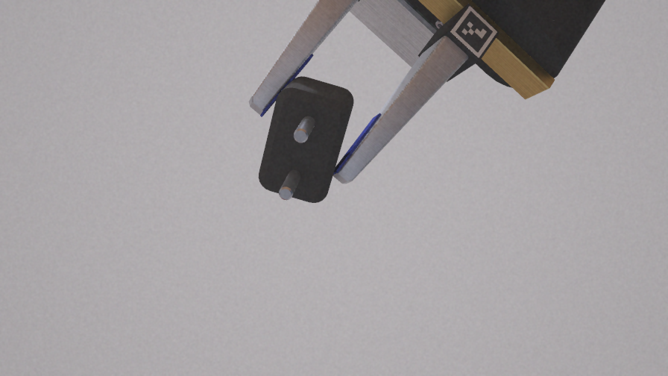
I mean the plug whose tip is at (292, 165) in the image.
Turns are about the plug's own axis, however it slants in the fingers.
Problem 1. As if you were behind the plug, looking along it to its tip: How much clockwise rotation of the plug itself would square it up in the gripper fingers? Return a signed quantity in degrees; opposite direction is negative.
-25
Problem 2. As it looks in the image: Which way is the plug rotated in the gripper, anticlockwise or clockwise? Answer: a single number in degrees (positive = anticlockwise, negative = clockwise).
25
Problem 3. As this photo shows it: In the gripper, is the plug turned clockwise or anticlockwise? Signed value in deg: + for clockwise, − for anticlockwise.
-25
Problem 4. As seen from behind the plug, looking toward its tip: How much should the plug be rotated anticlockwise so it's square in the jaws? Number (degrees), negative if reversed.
25
